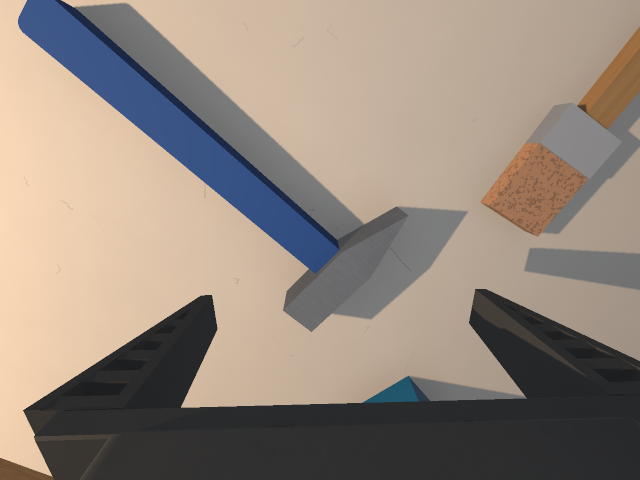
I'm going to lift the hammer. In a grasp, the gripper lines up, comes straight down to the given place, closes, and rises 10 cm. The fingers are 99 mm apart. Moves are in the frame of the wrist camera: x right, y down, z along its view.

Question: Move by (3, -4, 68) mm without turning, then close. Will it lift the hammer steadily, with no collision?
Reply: No

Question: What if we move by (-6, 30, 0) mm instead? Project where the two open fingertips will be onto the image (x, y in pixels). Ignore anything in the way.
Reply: (199, 391) and (456, 385)

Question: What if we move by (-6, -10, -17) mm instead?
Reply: (175, 294) and (481, 287)
